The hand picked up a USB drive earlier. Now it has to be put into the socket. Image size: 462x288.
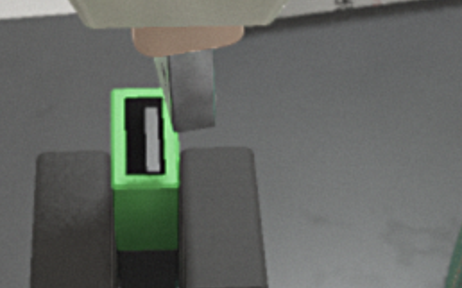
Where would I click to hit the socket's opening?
(144,134)
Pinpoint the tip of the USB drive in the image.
(183,90)
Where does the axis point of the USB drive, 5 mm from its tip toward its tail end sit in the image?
(181,56)
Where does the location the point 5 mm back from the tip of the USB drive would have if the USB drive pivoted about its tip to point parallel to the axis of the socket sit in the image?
(184,57)
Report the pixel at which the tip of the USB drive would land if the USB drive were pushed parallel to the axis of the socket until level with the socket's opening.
(182,160)
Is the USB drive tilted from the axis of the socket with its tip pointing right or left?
right
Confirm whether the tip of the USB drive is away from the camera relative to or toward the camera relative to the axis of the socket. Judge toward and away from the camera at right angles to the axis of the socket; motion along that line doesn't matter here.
toward
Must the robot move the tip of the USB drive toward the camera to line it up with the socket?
no
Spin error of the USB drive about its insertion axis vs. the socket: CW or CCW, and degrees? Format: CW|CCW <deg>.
CCW 8
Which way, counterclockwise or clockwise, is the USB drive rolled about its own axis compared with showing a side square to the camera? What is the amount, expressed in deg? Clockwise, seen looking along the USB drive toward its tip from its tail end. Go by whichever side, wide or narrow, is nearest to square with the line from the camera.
counterclockwise, 9°
